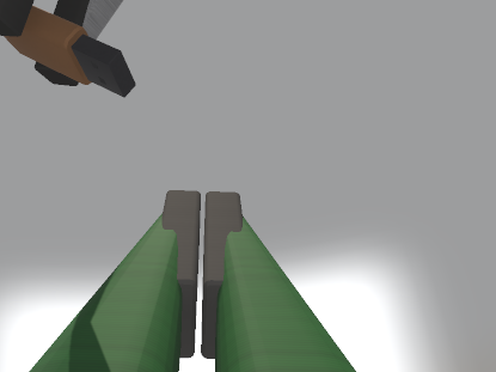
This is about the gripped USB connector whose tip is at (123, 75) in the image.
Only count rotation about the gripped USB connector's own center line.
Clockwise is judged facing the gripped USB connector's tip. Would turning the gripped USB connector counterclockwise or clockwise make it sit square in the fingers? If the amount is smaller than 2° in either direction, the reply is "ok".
Counterclockwise
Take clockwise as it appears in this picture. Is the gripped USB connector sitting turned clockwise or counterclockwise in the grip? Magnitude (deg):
Clockwise, 15°
